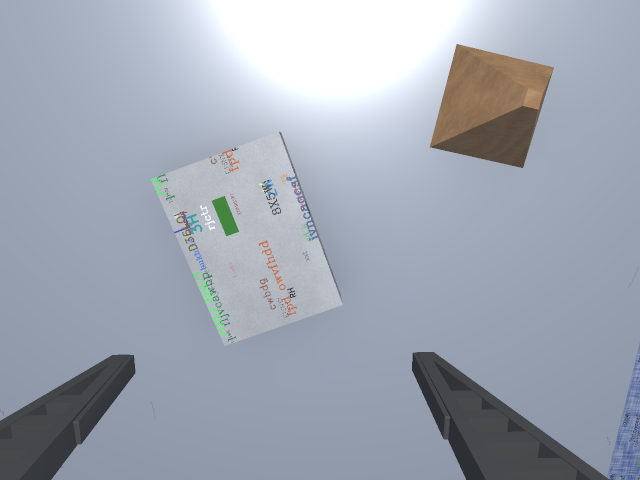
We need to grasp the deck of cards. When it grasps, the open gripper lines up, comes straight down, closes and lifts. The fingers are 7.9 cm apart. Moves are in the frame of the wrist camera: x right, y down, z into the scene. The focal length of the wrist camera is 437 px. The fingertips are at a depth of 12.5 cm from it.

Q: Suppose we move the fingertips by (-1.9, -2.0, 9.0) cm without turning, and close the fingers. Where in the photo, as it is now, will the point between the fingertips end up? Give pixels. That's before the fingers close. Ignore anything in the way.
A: (255, 270)

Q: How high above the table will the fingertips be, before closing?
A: 0.5 cm

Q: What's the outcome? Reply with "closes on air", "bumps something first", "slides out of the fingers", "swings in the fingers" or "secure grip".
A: secure grip

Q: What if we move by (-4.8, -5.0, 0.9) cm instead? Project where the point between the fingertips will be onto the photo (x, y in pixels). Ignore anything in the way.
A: (121, 191)
